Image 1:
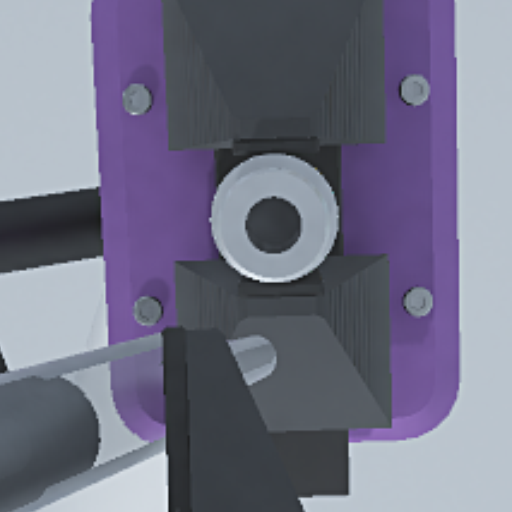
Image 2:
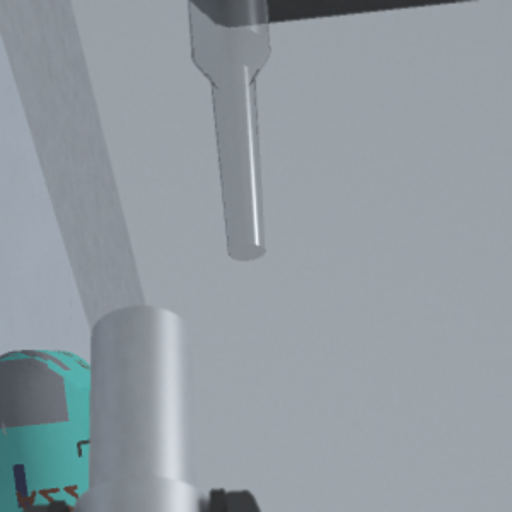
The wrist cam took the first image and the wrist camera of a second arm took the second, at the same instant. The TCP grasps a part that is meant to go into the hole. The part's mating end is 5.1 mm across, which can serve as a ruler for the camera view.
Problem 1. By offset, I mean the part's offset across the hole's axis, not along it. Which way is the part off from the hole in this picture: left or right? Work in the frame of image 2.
right
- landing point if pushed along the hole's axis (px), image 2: (250, 315)
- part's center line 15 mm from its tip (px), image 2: (236, 127)
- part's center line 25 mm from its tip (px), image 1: (166, 389)
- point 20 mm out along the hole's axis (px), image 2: (141, 196)
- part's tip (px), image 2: (246, 252)
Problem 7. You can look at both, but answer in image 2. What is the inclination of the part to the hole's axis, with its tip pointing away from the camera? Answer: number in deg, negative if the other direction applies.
16
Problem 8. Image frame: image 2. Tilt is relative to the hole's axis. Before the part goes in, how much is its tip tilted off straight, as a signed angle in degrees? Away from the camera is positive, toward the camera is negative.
+16°
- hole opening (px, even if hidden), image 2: (142, 335)
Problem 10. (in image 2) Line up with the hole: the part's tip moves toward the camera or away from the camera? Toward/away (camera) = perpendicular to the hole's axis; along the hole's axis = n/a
away
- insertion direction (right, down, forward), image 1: [0.00, -0.20, 0.98]
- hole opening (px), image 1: (273, 225)
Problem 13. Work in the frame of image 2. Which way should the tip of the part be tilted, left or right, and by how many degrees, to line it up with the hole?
Left, 2 degrees
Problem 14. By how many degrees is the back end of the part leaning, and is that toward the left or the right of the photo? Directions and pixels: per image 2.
2°, toward the left.
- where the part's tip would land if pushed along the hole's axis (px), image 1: (257, 347)
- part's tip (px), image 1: (255, 357)
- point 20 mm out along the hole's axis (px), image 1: (272, 233)
